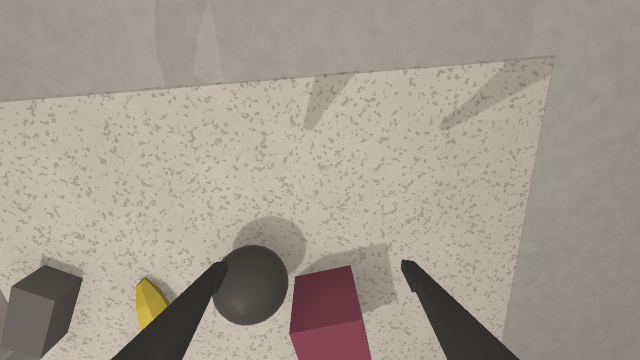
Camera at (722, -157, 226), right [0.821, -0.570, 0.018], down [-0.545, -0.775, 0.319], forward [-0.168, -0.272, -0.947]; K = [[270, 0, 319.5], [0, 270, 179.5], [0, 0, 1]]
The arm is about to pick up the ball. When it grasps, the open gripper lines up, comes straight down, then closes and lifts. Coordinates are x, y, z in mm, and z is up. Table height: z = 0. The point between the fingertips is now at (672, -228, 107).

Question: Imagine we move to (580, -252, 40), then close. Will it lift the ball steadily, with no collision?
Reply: Yes.

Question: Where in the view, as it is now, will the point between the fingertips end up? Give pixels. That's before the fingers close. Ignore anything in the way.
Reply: (241, 289)

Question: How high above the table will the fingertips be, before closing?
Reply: 40 mm
